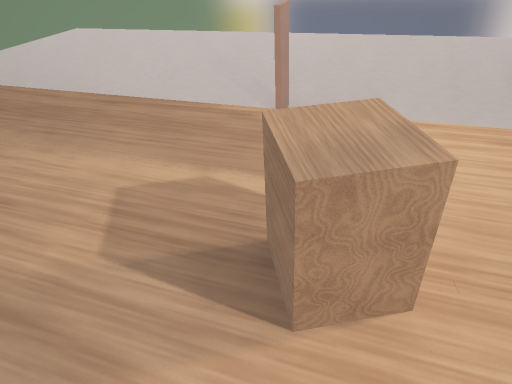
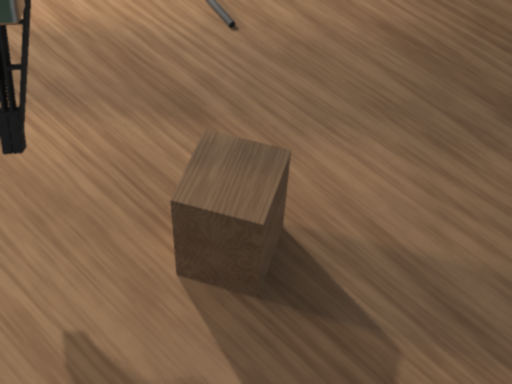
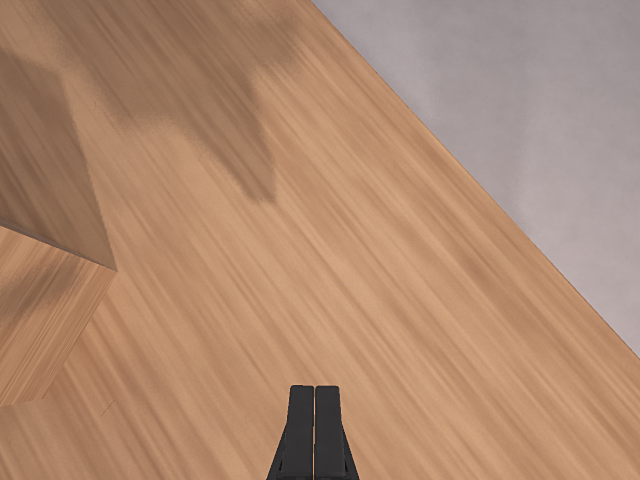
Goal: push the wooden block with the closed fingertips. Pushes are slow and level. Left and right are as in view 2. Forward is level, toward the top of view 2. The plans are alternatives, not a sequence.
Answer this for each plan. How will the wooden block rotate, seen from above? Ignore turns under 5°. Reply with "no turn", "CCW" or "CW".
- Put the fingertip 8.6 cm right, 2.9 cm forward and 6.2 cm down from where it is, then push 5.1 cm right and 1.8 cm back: CW
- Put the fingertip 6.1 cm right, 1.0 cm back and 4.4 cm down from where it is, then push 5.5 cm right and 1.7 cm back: CCW
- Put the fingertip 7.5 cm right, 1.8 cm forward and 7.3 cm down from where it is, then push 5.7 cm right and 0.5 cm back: CW
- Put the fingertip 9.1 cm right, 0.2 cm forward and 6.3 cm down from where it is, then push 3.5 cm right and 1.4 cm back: no turn
